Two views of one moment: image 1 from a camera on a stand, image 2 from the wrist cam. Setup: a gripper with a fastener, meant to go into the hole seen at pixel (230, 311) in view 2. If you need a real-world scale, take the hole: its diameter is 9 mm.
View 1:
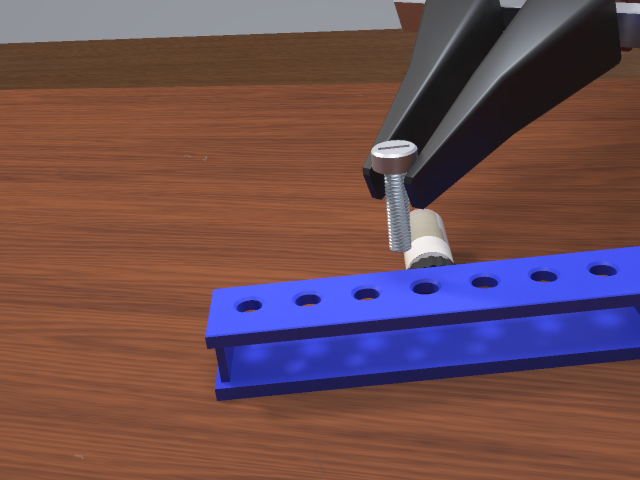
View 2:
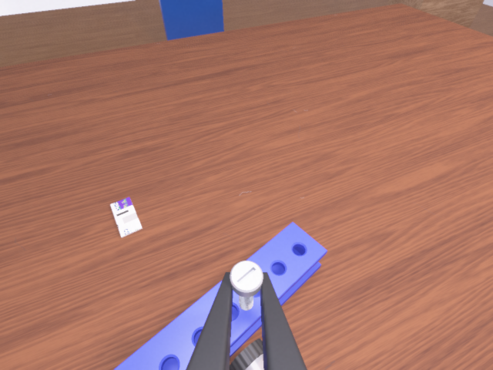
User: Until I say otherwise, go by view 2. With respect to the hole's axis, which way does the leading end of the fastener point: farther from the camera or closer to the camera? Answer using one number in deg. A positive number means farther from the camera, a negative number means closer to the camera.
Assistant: 0
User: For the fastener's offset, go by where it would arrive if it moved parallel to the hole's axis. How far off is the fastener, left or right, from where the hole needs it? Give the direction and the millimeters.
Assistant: 9.5 mm right
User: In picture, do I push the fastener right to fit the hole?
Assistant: No
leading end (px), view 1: (400, 247)
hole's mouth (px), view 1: (425, 286)
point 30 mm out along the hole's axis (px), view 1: (421, 207)
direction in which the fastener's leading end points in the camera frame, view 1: [0.10, 0.89, 0.43]
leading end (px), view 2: (246, 303)
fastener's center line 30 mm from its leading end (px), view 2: (246, 281)
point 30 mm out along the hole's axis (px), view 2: (227, 292)
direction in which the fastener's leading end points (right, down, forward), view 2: [-0.01, 0.67, 0.74]
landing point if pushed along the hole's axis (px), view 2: (246, 311)
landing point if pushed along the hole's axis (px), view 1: (402, 280)
